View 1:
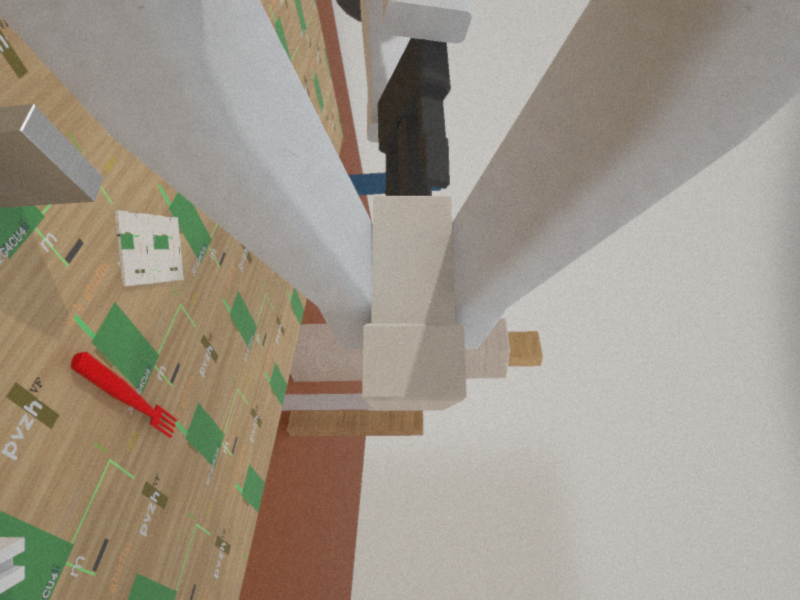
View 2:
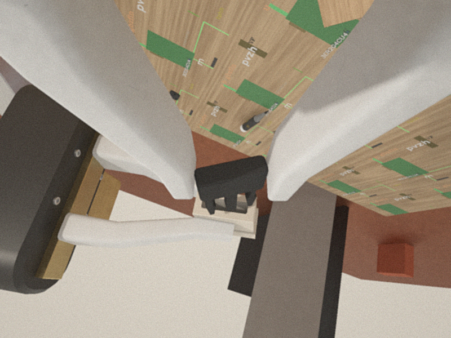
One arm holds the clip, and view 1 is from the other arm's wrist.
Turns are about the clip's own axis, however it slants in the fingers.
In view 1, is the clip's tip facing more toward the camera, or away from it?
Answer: toward

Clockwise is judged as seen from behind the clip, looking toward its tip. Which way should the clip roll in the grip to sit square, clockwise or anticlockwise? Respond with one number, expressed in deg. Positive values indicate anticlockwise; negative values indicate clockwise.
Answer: -14

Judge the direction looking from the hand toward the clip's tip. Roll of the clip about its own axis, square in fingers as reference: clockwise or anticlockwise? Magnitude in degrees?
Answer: 14° anticlockwise

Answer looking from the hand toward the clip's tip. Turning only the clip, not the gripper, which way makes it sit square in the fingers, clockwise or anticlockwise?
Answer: clockwise
